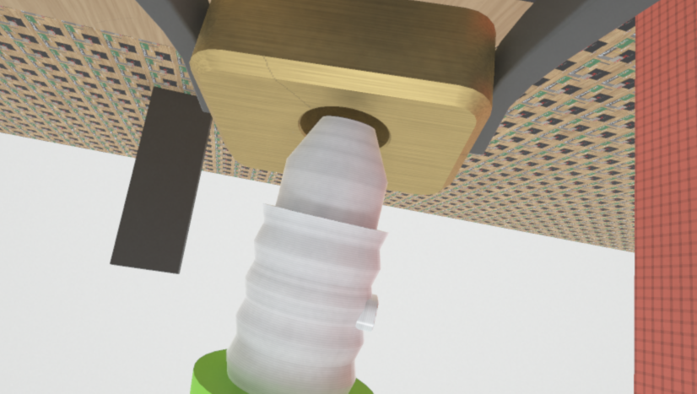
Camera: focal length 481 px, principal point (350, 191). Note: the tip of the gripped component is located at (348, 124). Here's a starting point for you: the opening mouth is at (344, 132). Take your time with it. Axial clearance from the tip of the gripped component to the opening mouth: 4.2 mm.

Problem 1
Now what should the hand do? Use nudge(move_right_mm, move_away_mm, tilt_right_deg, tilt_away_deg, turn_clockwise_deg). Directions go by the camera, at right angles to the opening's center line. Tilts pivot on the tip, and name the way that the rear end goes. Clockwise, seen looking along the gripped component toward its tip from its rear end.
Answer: nudge(-0.4, 10.5, 3, -19, 0)
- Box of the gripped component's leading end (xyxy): [321, 116, 374, 132]
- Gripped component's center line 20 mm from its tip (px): (319, 248)
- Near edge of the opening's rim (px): (348, 109)
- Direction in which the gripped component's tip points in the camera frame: [0.23, -0.97, 0.05]
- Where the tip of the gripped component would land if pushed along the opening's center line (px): (352, 101)
